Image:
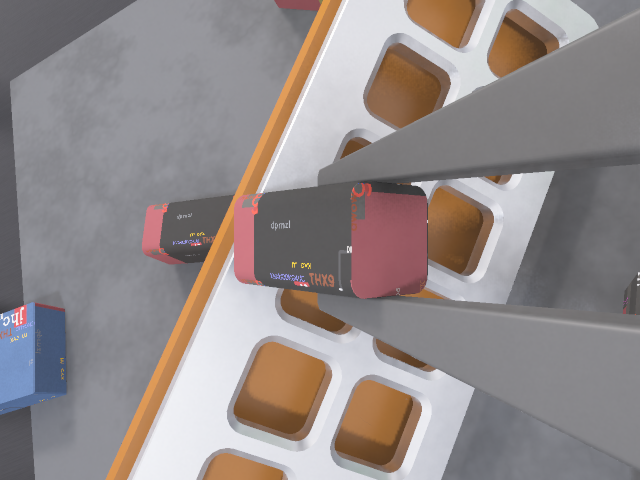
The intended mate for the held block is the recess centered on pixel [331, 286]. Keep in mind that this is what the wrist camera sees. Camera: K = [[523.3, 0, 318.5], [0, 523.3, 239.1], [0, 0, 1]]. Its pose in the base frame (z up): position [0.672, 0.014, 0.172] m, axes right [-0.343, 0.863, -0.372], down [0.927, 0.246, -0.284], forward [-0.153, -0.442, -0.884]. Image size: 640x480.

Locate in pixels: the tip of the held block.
(271, 239)
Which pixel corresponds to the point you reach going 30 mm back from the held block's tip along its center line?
(357, 239)
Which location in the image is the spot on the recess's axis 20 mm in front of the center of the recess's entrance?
(361, 294)
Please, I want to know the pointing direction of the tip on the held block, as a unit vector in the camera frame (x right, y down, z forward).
[-0.64, 0.00, 0.77]
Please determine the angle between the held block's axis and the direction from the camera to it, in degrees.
34 deg
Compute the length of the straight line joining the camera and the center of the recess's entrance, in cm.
13.8 cm
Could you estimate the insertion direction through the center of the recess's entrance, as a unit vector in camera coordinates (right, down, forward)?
[-0.32, 0.00, 0.95]
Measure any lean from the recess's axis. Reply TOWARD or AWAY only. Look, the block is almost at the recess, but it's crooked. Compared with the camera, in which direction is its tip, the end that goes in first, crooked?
TOWARD
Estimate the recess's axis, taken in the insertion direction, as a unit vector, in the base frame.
[-0.04, -0.69, -0.72]
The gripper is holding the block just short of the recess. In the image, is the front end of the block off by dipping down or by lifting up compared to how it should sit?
down
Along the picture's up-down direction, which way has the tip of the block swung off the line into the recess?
Downward
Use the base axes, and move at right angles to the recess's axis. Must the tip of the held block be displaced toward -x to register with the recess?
No
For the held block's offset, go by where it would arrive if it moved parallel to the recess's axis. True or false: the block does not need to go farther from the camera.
False
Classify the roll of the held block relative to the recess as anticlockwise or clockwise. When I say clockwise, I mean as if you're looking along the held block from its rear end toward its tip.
Anticlockwise
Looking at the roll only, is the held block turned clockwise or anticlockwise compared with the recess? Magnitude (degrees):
Anticlockwise, 24 deg
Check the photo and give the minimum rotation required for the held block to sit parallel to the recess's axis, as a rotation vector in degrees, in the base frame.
[20, 5, -6]
